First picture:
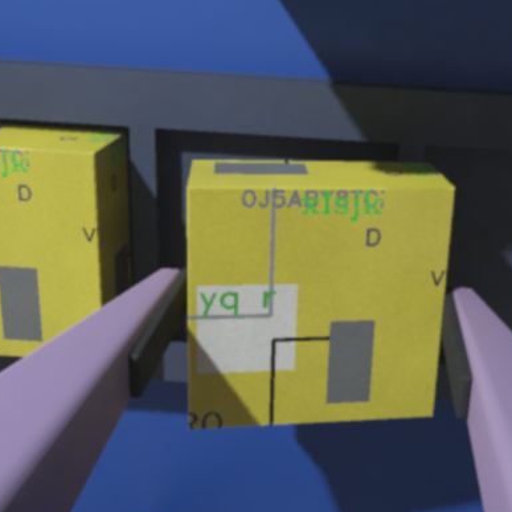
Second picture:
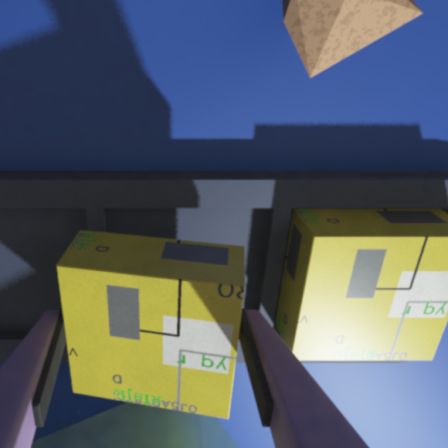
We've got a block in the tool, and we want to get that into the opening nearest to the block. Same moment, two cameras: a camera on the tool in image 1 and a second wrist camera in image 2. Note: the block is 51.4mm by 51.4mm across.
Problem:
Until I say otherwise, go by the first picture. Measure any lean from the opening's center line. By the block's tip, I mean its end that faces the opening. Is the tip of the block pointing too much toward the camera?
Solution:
No
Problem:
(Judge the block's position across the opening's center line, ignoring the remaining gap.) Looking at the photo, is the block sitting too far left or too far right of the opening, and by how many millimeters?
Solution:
Too far right, 9.4 mm
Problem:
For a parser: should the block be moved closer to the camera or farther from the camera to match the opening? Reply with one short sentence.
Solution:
It should be moved farther from the camera.
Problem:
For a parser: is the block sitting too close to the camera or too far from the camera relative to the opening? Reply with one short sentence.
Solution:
It is too close to the camera.
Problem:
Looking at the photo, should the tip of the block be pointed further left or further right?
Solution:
It should be pointed further right.
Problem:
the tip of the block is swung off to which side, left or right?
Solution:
left
